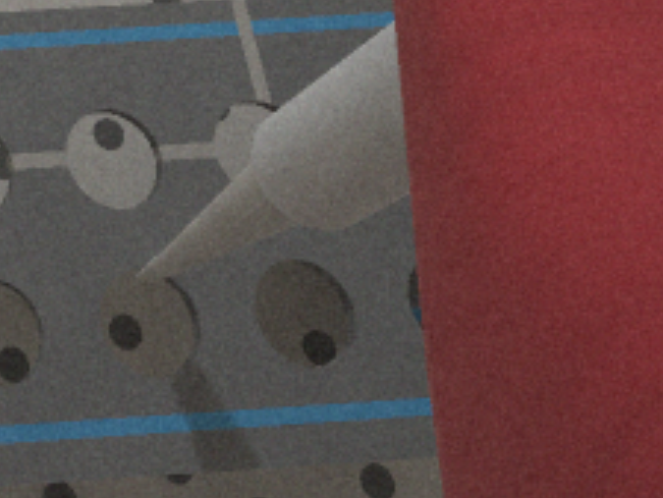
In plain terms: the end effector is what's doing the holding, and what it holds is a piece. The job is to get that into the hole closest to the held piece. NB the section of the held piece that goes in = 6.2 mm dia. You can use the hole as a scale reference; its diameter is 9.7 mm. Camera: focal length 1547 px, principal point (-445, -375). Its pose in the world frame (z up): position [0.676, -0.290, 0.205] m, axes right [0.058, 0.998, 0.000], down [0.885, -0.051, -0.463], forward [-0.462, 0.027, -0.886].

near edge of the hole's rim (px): (102, 333)
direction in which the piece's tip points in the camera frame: [-0.01, 0.56, 0.83]
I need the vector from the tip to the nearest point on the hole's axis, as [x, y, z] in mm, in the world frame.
[3.9, -0.1, 0.0]
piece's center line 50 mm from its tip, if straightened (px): (383, 216)
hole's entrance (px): (149, 322)
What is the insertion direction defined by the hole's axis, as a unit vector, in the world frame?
[0.00, 0.00, -1.00]
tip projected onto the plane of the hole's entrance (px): (142, 279)
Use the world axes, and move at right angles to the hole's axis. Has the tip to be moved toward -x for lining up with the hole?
no
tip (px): (142, 279)
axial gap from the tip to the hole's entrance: 0.2 mm
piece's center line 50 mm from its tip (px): (366, 132)
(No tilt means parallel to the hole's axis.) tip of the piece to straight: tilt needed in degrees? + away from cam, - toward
+2°
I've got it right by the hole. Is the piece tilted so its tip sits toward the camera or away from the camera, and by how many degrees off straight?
Tip toward the camera, 2°
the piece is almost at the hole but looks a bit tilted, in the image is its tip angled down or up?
its tip is angled down.
